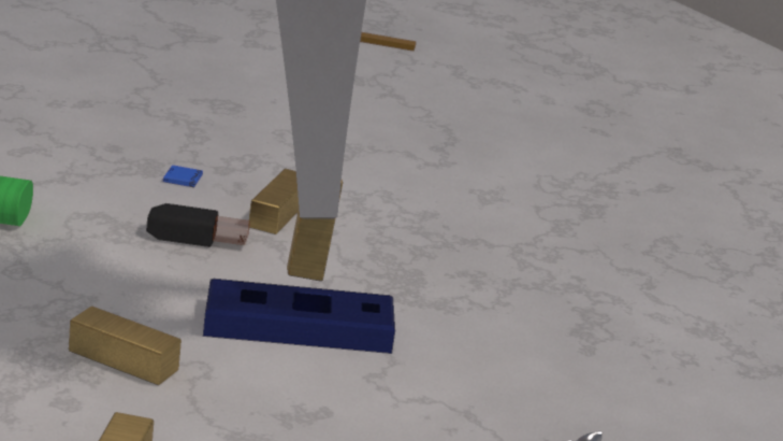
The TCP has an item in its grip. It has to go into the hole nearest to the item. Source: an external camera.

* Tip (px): [304, 274]
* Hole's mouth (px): [312, 302]
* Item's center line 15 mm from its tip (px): [311, 239]
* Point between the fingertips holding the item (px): [318, 198]
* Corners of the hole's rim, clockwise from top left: [294, 291], [331, 294], [331, 313], [293, 309]
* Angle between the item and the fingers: 28°
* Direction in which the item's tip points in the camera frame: [-0.21, 0.97, 0.12]
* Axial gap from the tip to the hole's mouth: 13.8 mm
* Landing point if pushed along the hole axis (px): [300, 304]
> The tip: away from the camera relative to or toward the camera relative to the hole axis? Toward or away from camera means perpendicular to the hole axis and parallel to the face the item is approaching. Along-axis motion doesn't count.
Toward
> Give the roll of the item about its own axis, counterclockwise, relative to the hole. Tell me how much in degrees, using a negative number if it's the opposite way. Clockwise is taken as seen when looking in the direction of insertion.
1
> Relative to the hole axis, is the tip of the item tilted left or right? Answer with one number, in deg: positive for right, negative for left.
-4
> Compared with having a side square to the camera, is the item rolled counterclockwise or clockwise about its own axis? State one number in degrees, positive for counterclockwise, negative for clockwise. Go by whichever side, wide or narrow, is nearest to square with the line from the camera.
5
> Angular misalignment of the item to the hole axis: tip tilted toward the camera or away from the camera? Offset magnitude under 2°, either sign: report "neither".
Toward
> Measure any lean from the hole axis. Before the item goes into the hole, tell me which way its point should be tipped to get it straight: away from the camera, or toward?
Away
